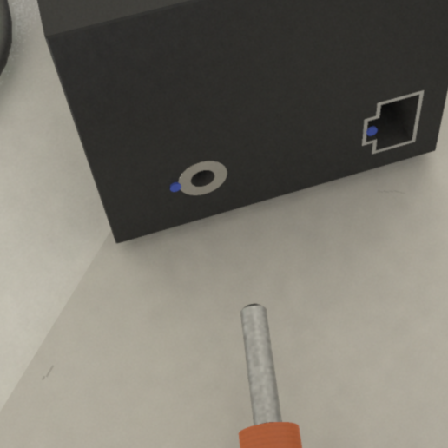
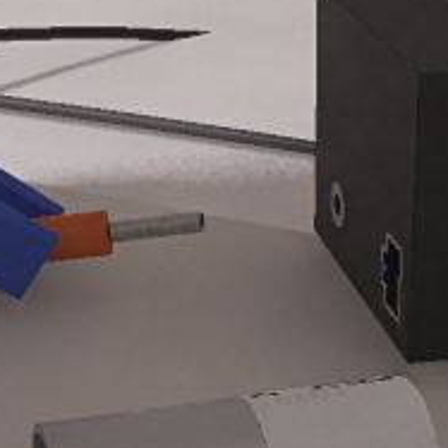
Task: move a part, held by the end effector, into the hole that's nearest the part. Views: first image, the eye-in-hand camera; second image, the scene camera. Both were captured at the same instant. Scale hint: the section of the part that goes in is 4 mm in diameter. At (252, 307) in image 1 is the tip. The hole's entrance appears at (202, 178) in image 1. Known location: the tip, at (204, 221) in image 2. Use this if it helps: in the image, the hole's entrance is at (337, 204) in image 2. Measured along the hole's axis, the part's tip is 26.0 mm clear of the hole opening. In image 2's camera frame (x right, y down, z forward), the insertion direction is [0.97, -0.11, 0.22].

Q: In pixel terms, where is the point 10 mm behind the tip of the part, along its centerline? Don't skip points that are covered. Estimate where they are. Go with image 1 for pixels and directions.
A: (261, 372)

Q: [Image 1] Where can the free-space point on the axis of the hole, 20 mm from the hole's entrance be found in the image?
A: (236, 273)

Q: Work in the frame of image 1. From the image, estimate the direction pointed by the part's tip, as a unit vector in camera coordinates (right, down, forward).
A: [-0.10, -0.81, 0.57]

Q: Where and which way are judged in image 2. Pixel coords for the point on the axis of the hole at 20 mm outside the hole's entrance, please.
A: (234, 213)

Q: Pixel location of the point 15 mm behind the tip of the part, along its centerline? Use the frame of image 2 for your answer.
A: (124, 230)

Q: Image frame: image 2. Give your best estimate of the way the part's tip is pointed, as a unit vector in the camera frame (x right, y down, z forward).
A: [0.99, -0.12, -0.01]

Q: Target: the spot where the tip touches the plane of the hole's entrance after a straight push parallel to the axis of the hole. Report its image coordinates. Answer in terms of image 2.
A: (338, 210)

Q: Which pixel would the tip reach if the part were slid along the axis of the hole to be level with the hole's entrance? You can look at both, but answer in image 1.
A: (206, 180)

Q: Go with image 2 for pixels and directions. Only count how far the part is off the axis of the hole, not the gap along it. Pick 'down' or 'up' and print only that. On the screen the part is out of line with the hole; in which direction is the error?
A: down

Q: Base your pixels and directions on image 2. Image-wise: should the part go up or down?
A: Up

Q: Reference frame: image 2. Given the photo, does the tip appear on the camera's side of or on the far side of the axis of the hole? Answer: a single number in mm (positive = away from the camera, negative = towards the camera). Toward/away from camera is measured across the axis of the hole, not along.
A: -0.3

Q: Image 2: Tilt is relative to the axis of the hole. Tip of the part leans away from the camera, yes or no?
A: No

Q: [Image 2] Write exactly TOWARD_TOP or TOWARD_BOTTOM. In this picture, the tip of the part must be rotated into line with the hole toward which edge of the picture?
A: TOWARD_BOTTOM

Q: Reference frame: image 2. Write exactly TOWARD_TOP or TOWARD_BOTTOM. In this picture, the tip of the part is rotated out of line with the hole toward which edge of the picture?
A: TOWARD_TOP

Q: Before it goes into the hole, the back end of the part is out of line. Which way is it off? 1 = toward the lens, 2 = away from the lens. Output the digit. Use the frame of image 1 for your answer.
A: 2

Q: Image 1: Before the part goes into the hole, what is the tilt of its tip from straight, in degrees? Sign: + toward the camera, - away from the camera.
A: +5°
